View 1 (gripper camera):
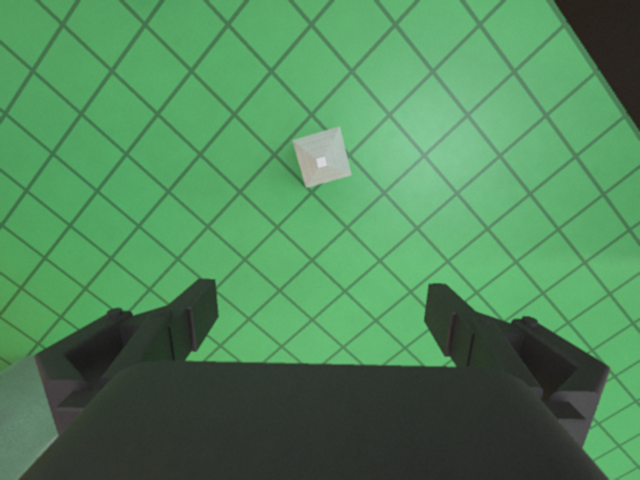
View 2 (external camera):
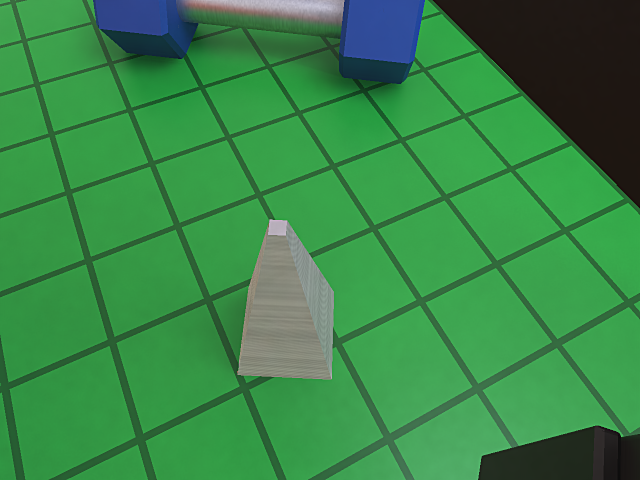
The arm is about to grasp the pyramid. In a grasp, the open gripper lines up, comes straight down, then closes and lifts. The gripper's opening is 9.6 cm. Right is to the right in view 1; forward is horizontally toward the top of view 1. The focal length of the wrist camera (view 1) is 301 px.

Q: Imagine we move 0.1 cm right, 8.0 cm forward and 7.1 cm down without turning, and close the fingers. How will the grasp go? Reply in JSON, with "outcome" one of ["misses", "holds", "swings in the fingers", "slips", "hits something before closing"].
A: {"outcome": "misses"}

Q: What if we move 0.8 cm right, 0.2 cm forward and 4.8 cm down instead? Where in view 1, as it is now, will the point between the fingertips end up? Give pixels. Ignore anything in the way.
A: (334, 260)

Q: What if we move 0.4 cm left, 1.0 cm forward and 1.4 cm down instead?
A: (313, 268)

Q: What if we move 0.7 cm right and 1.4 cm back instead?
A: (335, 327)
